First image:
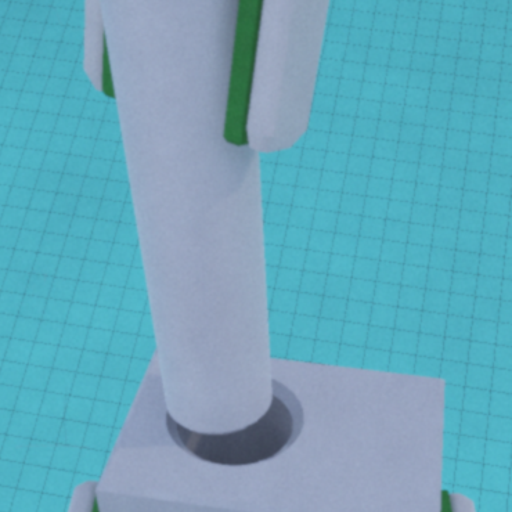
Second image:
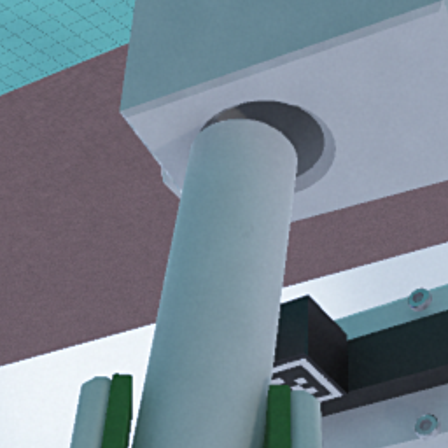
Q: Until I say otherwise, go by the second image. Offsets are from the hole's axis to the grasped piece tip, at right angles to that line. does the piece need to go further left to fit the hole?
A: no
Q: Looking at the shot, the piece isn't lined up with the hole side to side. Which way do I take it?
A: Right
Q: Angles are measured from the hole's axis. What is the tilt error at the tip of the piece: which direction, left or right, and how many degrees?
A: Right, 5°
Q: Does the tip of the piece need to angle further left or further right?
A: Further left
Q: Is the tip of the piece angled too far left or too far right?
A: Too far right
